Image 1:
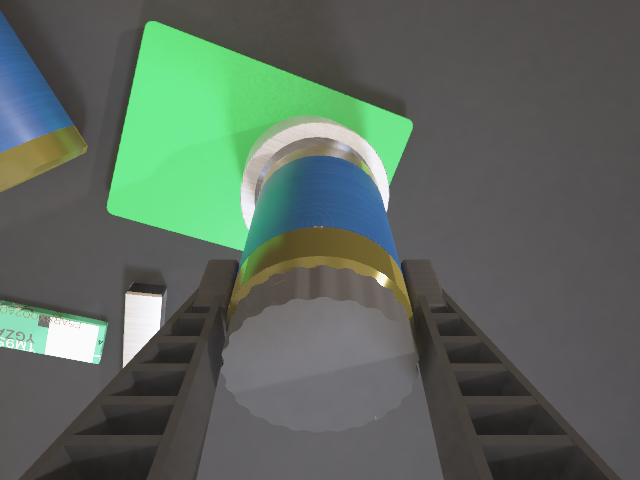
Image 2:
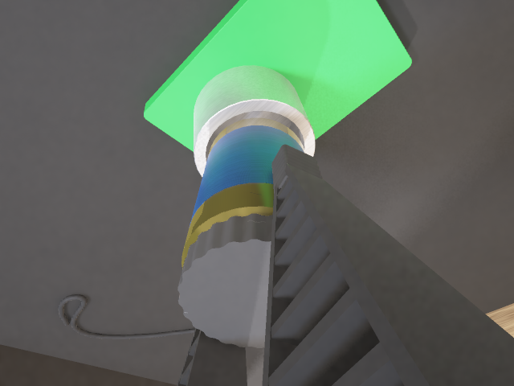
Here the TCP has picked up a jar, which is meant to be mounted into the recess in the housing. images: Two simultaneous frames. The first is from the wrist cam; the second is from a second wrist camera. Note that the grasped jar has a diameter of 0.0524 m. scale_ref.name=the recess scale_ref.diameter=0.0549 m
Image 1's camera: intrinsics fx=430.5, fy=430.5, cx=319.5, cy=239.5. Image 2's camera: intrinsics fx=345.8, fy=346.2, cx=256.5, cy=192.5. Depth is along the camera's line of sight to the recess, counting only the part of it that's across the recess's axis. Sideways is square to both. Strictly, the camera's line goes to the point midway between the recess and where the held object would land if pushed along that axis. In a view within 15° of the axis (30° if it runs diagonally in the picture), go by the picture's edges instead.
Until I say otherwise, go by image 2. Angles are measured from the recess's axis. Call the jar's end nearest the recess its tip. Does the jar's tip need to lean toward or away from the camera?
It needs to lean toward the camera.

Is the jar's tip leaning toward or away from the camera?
It's leaning away from the camera.

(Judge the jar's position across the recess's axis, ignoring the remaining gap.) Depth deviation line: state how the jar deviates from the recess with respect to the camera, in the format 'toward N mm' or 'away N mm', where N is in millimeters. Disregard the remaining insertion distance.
away 0.9 mm

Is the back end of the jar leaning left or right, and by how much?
Left, 5.4°

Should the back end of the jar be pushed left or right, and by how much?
Right, 5.4°
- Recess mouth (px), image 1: (316, 199)
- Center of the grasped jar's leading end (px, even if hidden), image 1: (319, 202)
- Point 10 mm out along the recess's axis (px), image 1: (319, 205)
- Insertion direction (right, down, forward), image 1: [-0.13, -0.34, 0.93]
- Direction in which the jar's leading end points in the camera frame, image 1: [0.00, -0.54, 0.84]
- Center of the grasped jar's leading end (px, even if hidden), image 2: (257, 162)
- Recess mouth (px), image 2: (255, 154)
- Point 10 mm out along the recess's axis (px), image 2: (258, 166)
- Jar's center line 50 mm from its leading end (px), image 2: (257, 218)
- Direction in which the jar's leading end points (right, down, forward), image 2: [0.00, -0.54, 0.84]
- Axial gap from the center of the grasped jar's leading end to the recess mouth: 6.1 mm
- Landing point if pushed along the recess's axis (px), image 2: (255, 156)
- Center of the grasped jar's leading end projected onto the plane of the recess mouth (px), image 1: (318, 198)

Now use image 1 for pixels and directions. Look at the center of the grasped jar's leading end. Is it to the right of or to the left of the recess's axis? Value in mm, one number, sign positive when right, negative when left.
0.9

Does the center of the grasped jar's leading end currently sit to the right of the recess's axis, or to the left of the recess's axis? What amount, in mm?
Right, 0.9 mm
